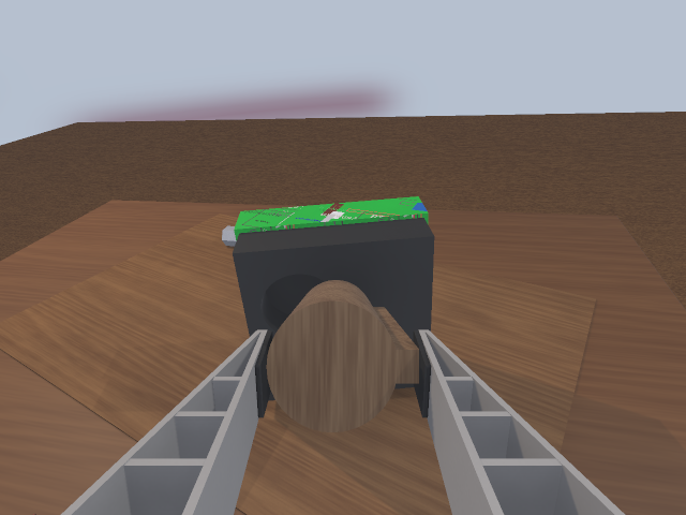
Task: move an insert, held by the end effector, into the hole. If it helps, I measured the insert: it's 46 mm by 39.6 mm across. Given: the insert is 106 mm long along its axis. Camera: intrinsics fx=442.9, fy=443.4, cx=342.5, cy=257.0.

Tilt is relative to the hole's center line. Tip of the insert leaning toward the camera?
No

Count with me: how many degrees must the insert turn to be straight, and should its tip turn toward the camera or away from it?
28 degrees, toward the camera.

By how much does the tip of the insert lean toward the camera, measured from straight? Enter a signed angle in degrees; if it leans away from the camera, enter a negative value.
-28°

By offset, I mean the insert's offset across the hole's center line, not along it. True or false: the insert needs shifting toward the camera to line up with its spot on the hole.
False

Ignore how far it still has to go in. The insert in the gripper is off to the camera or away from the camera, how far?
To the camera, 5 mm.

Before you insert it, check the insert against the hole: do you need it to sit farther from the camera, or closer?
Farther

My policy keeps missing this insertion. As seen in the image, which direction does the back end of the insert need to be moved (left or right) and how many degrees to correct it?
Right, 3 degrees

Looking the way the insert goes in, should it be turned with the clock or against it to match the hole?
Against it

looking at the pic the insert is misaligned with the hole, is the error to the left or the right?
to the right

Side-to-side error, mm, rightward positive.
20 mm

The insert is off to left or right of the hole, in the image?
Right
